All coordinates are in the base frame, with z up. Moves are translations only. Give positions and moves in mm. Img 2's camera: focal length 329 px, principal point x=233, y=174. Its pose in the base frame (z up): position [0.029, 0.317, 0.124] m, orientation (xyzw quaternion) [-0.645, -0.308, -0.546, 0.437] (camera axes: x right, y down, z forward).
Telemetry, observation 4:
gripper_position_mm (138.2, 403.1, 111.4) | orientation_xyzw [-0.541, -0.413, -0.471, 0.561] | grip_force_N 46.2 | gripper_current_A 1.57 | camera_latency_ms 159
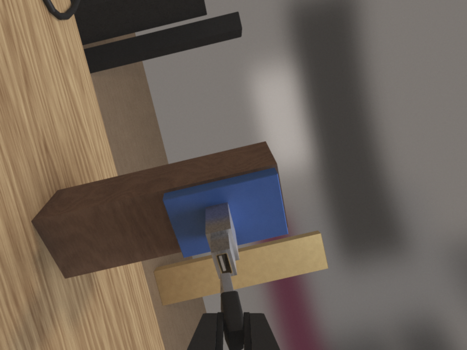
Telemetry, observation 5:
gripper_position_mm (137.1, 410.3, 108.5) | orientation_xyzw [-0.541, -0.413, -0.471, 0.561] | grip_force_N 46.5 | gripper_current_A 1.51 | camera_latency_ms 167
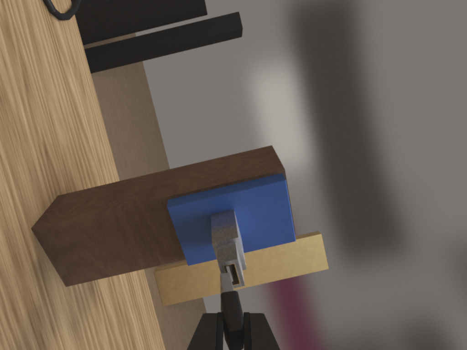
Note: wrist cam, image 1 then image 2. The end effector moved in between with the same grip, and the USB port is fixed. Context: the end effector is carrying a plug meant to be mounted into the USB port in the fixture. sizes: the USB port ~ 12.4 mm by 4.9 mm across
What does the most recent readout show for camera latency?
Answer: 167 ms

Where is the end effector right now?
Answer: (137.1, 410.3, 108.5)

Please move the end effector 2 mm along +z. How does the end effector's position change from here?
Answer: (0.0, 0.0, 2.0)
